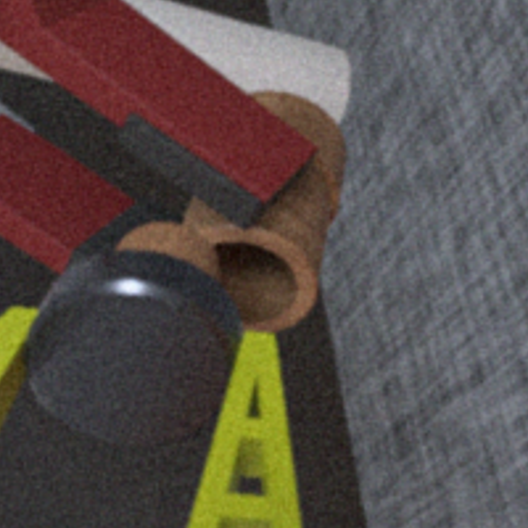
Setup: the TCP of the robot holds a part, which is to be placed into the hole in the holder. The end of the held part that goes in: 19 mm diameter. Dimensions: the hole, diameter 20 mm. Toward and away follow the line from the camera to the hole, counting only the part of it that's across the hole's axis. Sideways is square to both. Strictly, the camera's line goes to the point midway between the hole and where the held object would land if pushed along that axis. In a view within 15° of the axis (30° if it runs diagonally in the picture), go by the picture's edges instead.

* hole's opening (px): [242, 283]
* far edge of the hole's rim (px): [229, 320]
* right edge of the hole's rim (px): [295, 298]
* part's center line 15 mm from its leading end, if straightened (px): [141, 338]
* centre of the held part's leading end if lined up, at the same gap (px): [224, 350]
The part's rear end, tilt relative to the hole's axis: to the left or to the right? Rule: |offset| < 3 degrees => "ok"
ok
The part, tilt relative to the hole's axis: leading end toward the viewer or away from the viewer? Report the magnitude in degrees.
away, 10.8 degrees
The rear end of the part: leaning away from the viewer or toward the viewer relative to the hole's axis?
toward
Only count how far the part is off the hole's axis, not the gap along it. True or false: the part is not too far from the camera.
True
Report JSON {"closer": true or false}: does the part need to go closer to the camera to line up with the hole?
{"closer": false}
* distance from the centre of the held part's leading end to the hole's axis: 19.5 mm
